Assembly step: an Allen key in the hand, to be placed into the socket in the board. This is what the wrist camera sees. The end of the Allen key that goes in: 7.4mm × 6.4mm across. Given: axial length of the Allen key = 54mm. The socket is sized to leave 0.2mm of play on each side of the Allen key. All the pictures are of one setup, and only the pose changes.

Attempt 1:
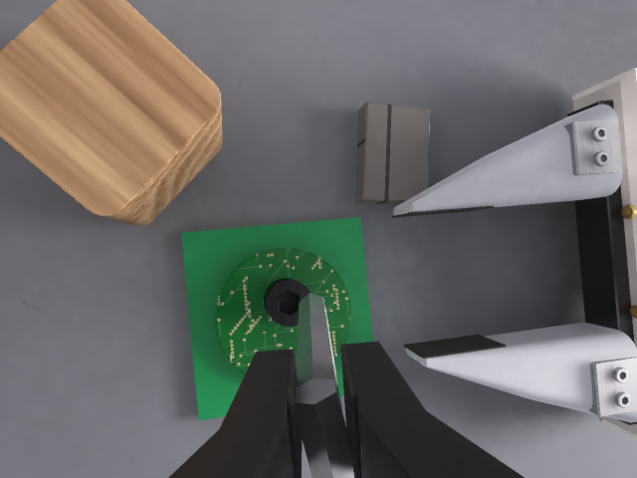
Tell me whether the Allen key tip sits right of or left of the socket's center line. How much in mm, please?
2.3 mm right

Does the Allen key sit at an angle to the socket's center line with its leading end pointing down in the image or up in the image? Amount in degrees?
11° up
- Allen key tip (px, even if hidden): x=312, y=305
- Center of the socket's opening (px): x=289, y=303

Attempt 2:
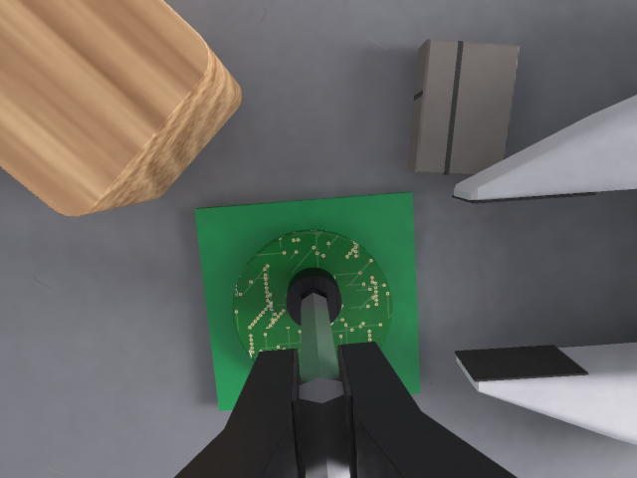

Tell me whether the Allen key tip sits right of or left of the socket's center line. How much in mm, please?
0.0 mm

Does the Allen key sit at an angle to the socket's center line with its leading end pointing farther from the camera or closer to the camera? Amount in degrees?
0°
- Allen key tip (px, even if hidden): x=314, y=305
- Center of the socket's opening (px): x=314, y=302

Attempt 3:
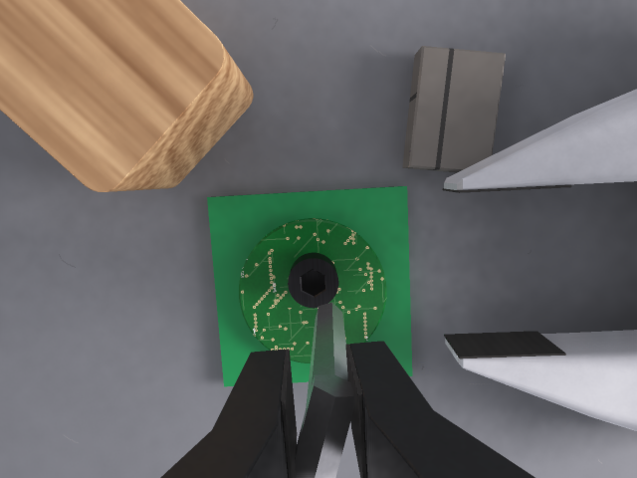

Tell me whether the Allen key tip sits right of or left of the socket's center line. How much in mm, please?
4.1 mm right

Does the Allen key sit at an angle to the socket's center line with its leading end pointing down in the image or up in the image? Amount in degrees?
2° down
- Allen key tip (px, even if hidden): x=328, y=315
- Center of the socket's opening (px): x=313, y=283

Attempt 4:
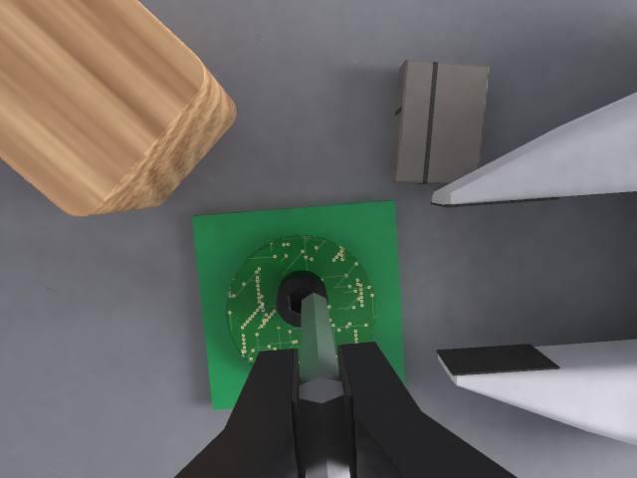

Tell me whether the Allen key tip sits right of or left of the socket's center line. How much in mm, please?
3.2 mm right

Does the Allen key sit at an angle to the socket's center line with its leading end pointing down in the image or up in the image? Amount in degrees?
3° up
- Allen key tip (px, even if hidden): x=314, y=305
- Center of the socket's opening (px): x=302, y=302

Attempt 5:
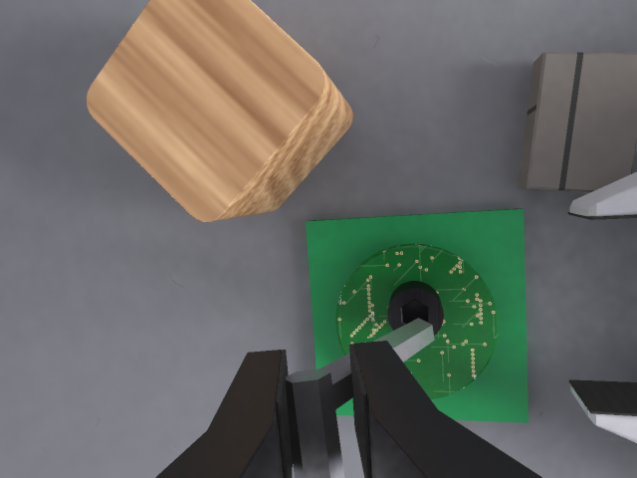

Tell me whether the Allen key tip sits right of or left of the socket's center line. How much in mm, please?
1.3 mm right

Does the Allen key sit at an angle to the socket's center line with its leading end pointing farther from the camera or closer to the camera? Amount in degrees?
6° farther
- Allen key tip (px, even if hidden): x=421, y=332
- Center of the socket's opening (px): x=415, y=315

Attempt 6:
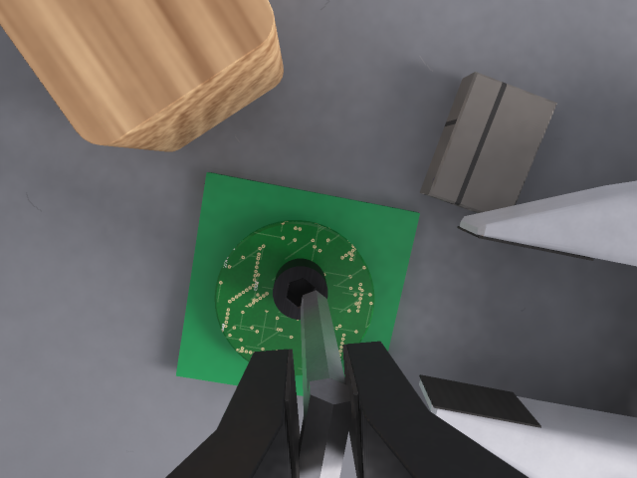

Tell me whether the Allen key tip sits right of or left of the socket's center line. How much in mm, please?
3.4 mm right

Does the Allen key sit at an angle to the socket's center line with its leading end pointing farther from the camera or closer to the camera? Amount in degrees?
1° closer
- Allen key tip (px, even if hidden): x=313, y=303
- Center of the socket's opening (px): x=300, y=293

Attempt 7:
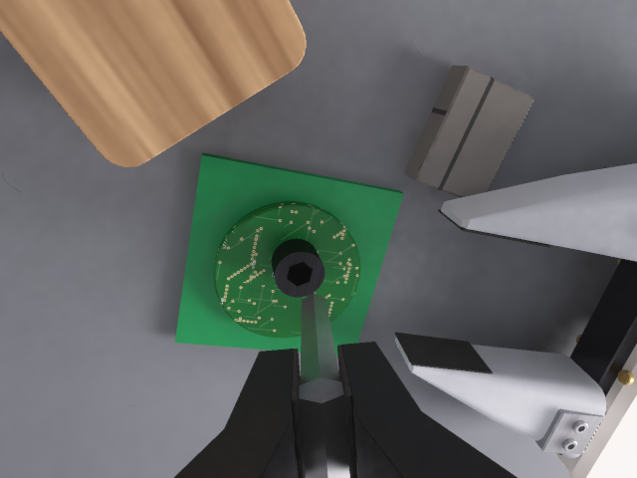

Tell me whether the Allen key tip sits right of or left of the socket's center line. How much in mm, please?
1.0 mm right

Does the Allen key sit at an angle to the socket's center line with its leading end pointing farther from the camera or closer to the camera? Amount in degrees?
15° farther
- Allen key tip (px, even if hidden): x=314, y=305
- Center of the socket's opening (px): x=299, y=274

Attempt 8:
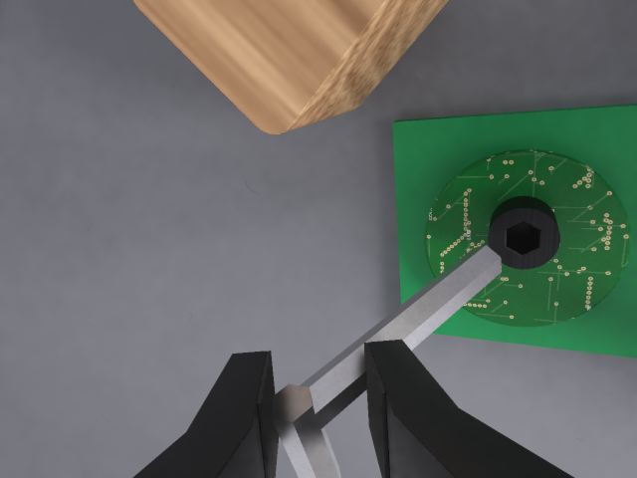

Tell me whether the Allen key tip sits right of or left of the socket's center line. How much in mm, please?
6.7 mm left

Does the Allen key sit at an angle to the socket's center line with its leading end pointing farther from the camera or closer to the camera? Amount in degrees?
14° closer
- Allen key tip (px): x=488, y=258
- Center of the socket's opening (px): x=523, y=239
